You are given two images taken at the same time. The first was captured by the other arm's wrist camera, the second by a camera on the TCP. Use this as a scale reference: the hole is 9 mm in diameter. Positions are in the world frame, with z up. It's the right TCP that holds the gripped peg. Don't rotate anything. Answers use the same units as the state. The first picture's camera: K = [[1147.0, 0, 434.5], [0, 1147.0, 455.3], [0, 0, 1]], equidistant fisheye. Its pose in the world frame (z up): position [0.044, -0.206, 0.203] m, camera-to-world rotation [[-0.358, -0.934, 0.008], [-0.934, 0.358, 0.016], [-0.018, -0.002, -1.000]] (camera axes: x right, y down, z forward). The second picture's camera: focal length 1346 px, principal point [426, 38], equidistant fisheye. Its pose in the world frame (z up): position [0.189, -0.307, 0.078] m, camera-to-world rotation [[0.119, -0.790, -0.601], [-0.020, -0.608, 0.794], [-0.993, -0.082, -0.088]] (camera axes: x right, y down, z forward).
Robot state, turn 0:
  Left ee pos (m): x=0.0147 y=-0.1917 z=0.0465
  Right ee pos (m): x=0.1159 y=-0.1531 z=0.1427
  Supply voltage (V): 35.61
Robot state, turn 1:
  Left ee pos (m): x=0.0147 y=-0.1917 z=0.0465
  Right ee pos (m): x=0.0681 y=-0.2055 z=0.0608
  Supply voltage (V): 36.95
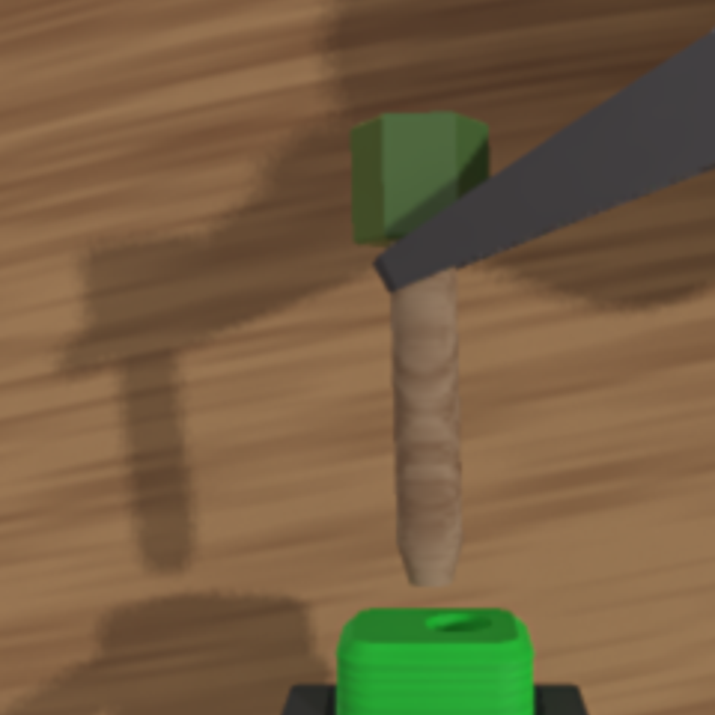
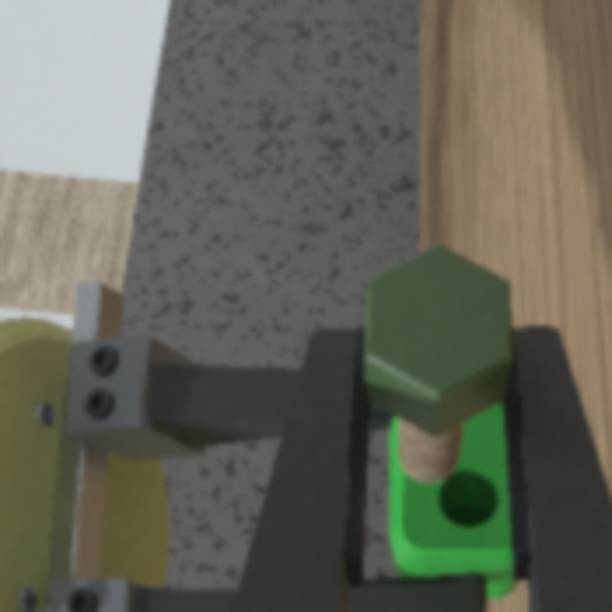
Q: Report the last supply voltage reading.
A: 36.95 V

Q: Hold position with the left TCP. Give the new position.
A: x=0.0147 y=-0.1917 z=0.0465
